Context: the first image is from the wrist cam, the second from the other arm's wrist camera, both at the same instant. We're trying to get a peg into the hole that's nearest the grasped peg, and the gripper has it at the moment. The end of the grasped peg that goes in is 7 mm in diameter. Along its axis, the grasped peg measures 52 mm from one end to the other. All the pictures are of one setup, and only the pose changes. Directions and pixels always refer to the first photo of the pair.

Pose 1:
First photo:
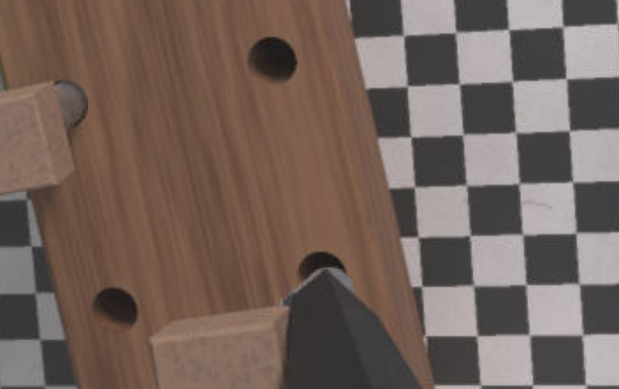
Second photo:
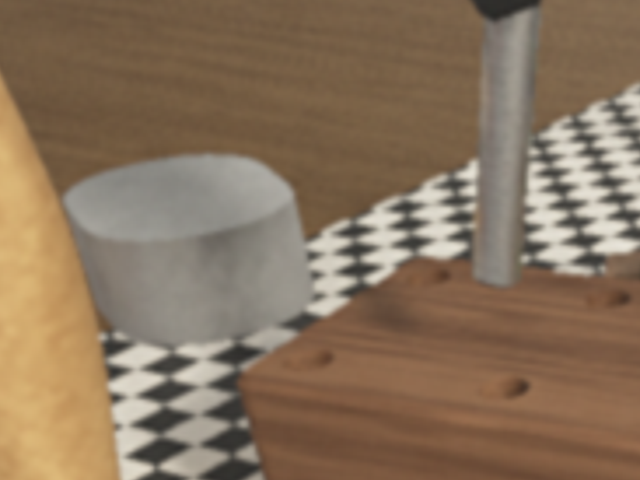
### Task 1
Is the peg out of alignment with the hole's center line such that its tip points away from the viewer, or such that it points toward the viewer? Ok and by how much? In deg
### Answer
8 deg away

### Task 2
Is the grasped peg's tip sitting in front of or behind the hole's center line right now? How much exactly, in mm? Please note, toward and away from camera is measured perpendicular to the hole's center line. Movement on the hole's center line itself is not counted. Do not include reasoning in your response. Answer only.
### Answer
6.2 mm in front

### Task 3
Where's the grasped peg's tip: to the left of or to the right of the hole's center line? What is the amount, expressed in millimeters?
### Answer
2.0 mm right

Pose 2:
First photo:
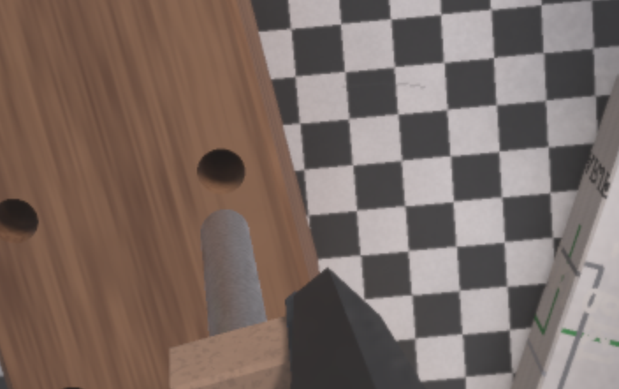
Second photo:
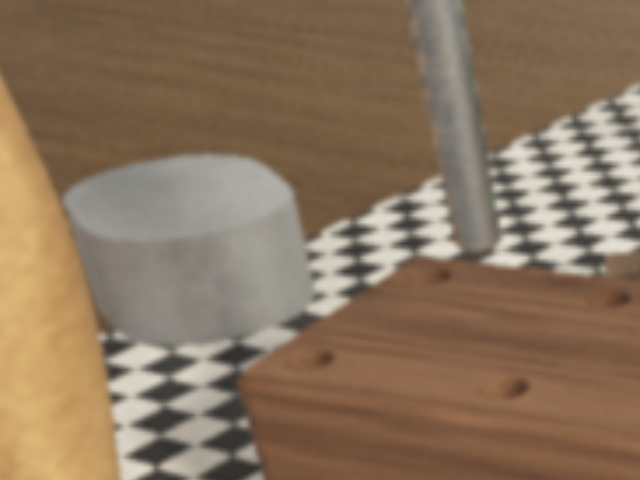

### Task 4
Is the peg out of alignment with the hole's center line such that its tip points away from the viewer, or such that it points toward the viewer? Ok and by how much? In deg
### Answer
4 deg away

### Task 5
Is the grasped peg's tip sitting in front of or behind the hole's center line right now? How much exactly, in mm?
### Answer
1.0 mm in front

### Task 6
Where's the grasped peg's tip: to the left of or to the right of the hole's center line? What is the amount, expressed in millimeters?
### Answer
0.9 mm right

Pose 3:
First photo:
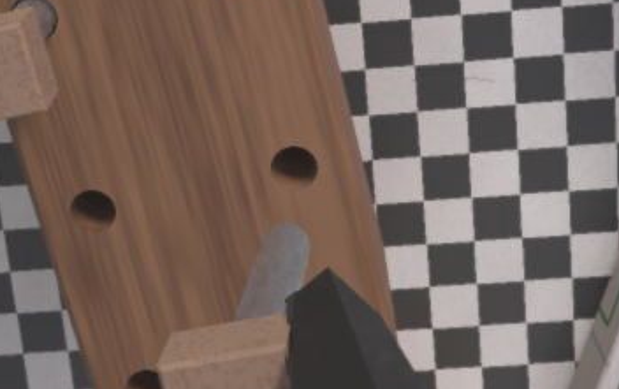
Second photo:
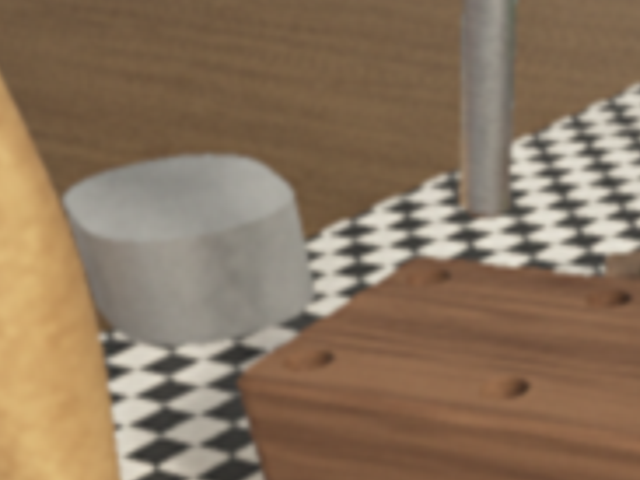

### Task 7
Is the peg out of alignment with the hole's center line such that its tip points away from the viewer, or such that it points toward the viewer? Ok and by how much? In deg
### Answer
9 deg away

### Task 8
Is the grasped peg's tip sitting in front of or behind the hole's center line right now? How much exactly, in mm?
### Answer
1.1 mm in front

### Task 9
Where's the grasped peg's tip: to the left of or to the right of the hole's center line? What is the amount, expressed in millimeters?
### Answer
1.0 mm left

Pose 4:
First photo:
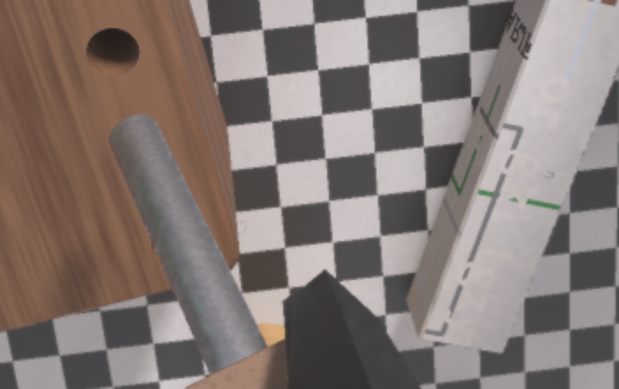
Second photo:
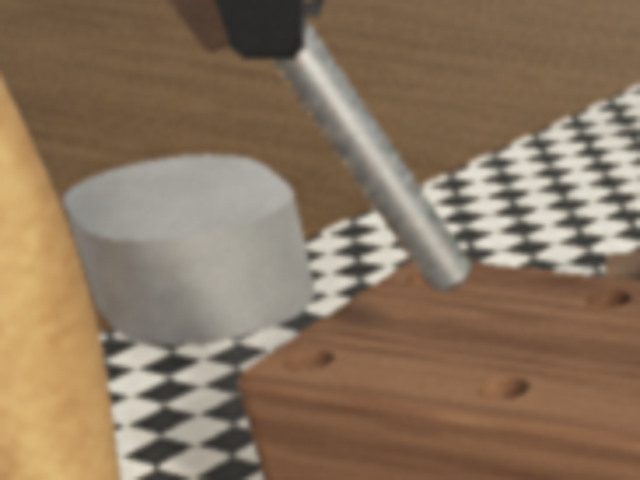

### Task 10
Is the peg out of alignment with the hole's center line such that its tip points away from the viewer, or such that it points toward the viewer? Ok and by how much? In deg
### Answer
12 deg toward

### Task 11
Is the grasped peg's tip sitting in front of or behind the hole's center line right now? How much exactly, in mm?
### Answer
2.6 mm behind

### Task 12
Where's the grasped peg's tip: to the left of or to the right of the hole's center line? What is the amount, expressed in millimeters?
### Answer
3.5 mm right

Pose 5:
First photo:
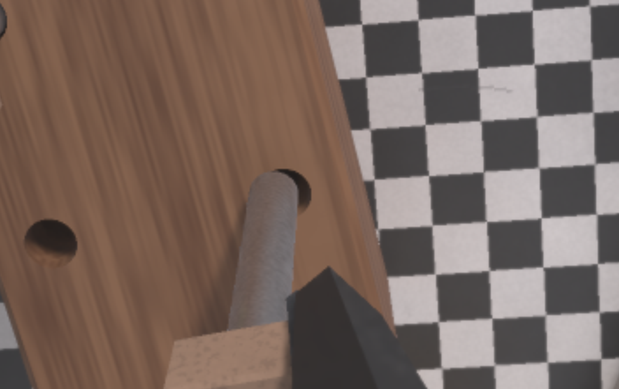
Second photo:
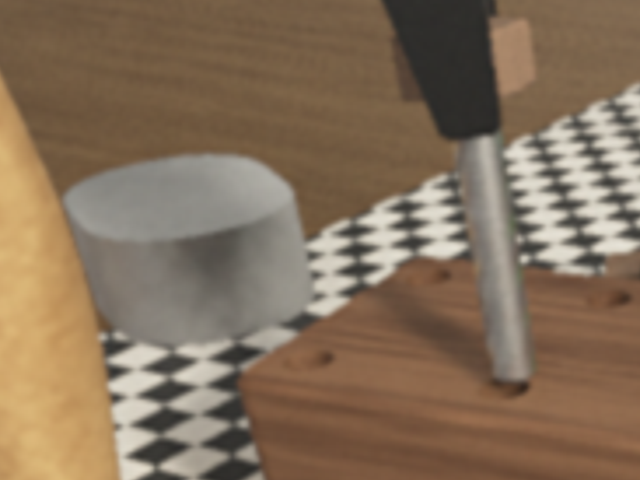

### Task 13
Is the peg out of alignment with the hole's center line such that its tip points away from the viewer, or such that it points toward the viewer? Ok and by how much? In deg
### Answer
2 deg toward

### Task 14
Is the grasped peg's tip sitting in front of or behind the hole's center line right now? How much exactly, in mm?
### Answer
1.4 mm in front

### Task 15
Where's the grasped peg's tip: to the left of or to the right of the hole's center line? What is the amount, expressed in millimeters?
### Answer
1.4 mm left
